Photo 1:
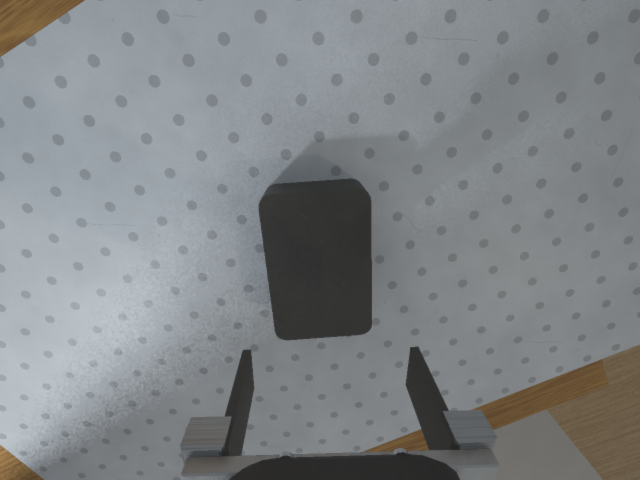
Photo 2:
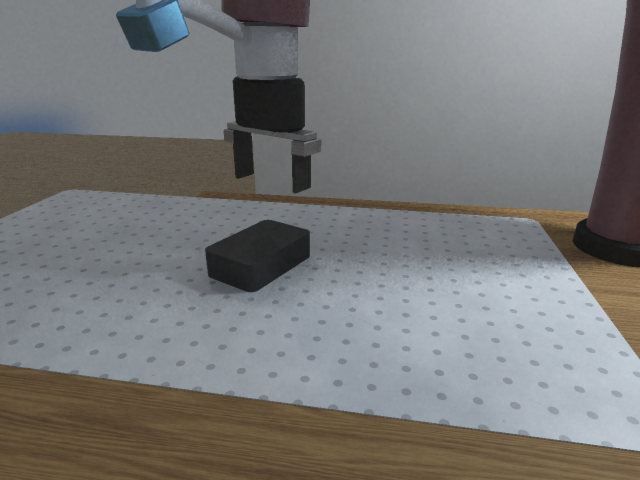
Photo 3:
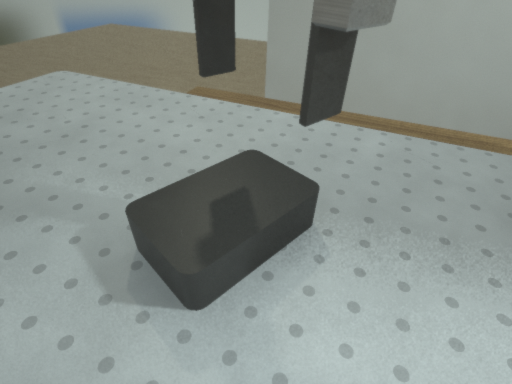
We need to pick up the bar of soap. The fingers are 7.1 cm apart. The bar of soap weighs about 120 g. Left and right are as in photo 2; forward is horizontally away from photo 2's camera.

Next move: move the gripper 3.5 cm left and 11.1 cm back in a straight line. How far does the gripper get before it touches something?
All the way
